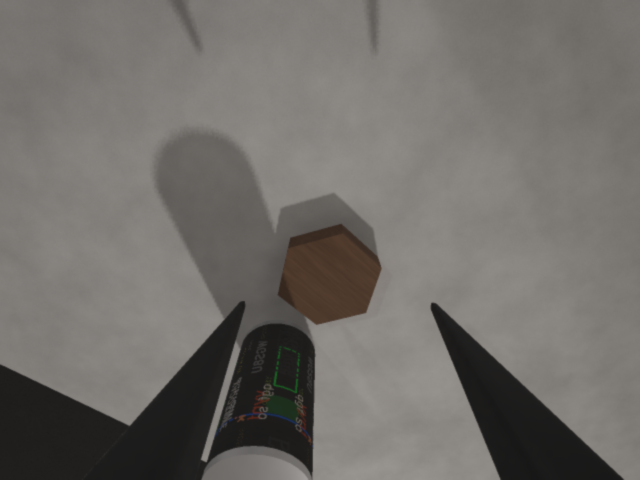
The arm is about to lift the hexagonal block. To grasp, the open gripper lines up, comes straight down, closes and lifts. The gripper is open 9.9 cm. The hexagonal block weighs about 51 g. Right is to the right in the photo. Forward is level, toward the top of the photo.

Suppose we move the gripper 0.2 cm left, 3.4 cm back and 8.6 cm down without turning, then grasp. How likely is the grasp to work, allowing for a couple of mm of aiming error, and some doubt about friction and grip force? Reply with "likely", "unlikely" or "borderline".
likely
